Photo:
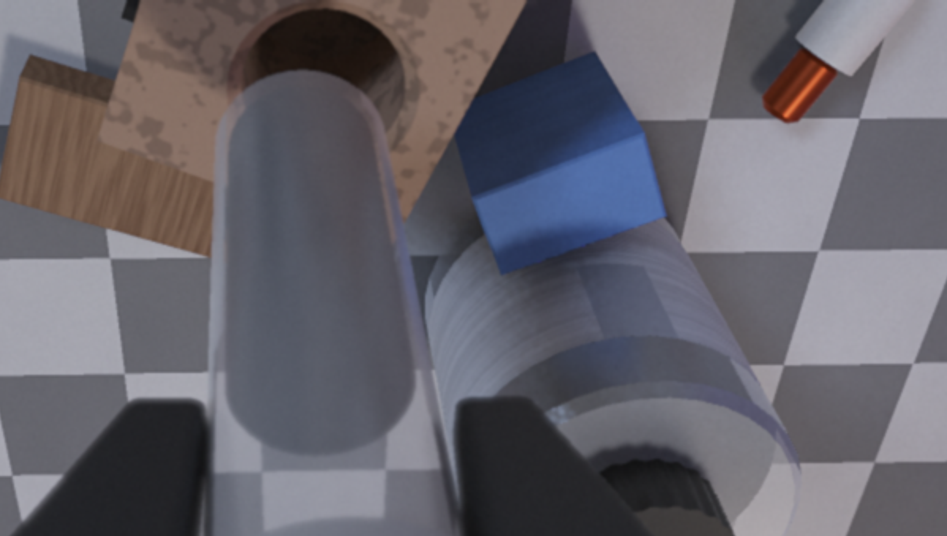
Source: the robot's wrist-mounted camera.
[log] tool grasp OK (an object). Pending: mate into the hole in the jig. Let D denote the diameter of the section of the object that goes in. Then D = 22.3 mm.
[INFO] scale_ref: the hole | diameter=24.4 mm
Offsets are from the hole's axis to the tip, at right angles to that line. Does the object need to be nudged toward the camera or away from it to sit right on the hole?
Away from it

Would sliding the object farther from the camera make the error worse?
No

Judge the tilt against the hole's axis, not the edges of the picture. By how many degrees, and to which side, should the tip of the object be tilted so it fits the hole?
3° to the right

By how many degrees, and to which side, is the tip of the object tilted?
3° to the left

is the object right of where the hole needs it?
no

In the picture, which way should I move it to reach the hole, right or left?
right
